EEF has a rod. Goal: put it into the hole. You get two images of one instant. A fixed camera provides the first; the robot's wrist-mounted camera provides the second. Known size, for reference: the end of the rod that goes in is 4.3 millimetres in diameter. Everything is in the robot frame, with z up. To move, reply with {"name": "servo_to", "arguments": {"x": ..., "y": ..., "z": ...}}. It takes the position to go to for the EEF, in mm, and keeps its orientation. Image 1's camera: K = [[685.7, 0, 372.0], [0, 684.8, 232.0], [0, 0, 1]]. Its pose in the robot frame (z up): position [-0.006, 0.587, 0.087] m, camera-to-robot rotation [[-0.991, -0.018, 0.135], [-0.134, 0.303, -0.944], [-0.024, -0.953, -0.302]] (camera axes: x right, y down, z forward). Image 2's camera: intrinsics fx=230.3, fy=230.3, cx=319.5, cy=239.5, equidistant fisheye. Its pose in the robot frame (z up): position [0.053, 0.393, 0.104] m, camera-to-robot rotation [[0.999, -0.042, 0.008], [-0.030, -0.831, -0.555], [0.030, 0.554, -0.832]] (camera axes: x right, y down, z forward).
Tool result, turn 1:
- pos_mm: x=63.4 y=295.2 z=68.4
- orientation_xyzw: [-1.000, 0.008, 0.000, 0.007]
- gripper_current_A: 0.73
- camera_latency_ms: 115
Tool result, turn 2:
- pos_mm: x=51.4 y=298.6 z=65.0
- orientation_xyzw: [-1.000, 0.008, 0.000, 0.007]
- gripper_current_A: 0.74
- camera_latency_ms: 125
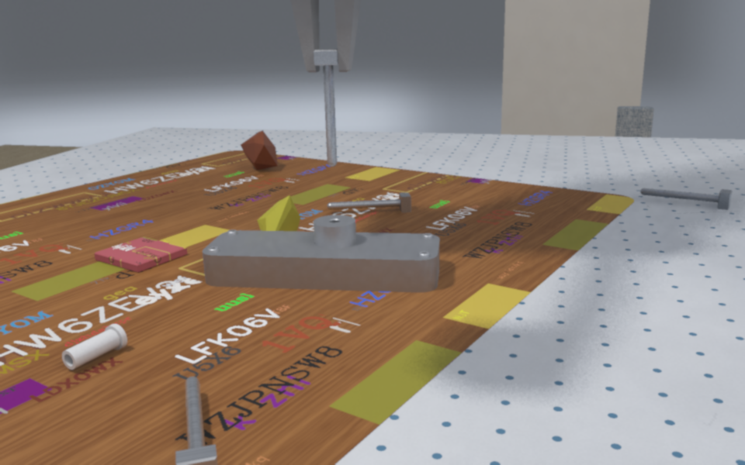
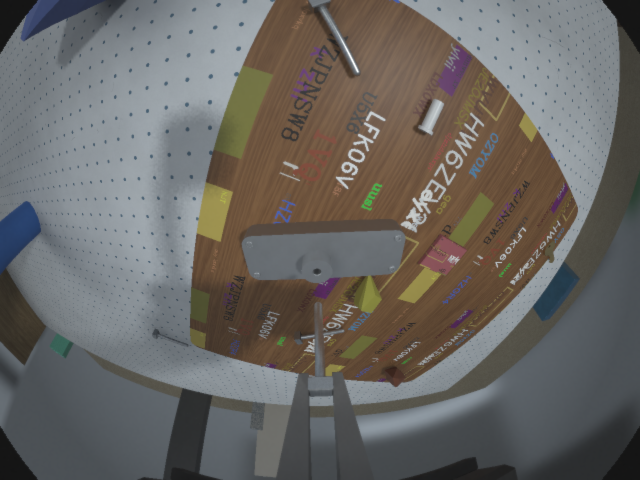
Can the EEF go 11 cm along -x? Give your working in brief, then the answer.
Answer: Now at x=51.4 y=298.6 z=65.0
Move by x=-110.0 y=0.0 z=0.0
x: 51.4 - 110.0 = -58.6
y: 298.6 + 0.0 = 298.6
z: 65.0 + 0.0 = 65.0
Answer: {"name": "servo_to", "arguments": {"x": -58.6, "y": 298.6, "z": 65.0}}
